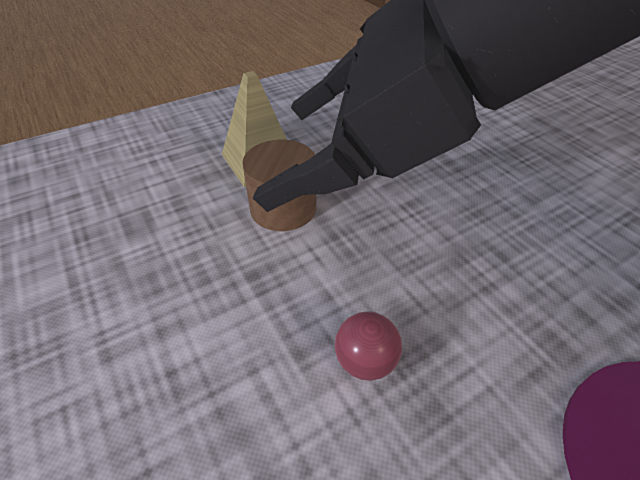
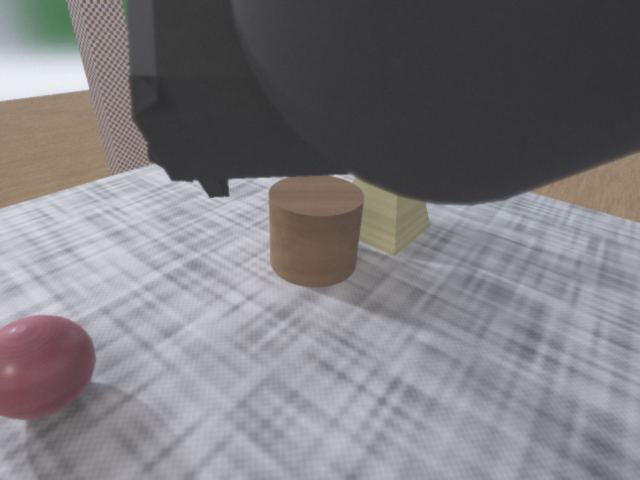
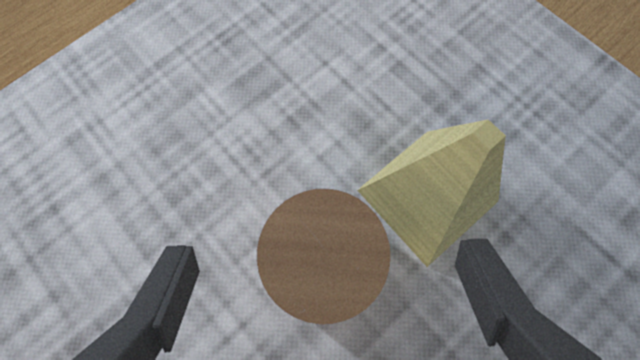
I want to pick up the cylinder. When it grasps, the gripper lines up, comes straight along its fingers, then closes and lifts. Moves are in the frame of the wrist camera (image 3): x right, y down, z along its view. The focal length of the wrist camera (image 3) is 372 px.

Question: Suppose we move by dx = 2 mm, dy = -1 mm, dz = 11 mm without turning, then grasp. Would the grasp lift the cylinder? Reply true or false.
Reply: true

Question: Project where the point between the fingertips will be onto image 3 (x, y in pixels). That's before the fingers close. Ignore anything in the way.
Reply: [331, 246]

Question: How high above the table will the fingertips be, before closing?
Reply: 34 mm

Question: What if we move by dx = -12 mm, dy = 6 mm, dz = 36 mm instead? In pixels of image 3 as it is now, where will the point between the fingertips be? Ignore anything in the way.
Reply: [296, 252]
